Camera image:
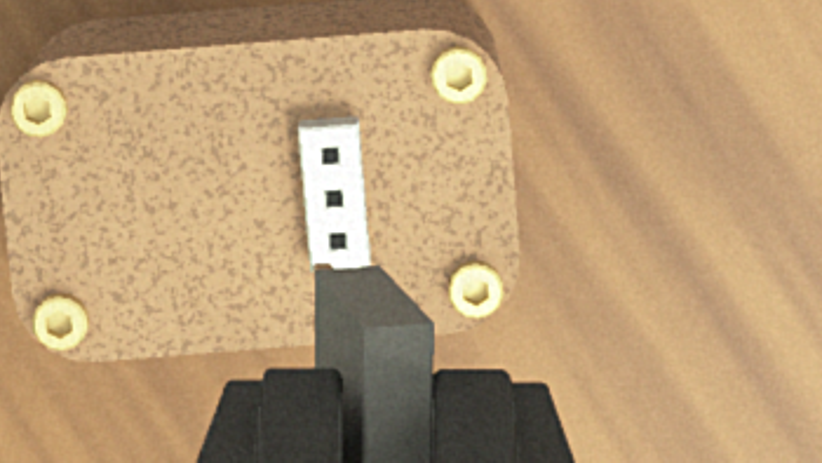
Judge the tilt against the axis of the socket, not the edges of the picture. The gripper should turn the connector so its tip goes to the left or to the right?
So the tip goes to the right.
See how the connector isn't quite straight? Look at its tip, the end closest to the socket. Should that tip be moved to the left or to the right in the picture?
Right
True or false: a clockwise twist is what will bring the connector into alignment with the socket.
False
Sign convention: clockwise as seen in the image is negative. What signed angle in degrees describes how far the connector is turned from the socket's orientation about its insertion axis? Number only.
-5
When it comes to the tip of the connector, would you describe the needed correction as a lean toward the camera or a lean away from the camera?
Toward
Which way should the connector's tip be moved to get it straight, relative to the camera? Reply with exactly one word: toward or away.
toward
